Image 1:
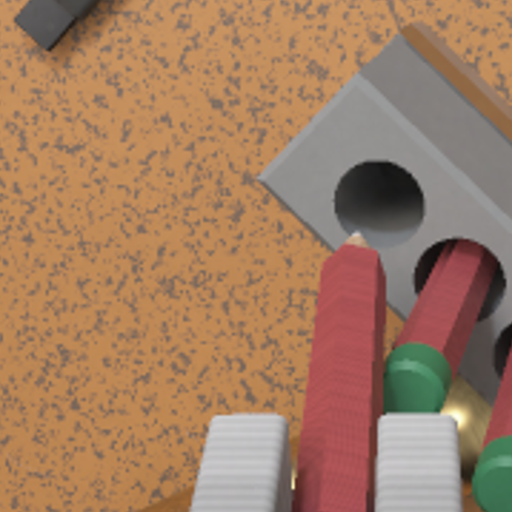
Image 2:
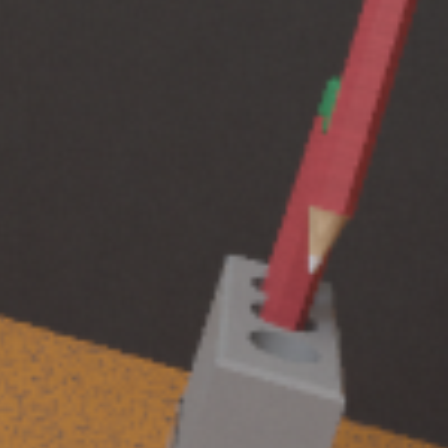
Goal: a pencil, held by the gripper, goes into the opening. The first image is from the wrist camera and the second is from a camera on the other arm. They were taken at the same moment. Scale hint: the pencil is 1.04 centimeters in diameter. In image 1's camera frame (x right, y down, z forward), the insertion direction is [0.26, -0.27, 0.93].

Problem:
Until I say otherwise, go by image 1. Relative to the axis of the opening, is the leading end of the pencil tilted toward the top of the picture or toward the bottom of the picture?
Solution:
Up
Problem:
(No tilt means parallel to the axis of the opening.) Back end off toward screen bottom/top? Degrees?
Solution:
Toward screen bottom, 9°
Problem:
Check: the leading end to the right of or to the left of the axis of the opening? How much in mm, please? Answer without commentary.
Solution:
0 mm
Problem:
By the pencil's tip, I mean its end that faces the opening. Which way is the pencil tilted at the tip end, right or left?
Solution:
Left
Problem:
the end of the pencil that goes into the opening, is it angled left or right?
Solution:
left
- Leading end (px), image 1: (357, 234)
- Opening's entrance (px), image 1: (379, 204)
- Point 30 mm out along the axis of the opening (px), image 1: (342, 254)
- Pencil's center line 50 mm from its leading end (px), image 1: (344, 395)
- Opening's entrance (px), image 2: (284, 346)
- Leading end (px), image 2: (311, 272)
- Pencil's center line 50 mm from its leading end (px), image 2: (378, 45)
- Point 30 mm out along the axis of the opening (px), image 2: (326, 219)
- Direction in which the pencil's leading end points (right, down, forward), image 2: [-0.27, 0.96, 0.08]
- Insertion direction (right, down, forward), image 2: [-0.27, 0.91, 0.31]
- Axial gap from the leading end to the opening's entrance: 18 mm
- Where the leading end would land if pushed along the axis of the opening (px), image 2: (286, 346)
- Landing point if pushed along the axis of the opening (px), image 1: (378, 206)
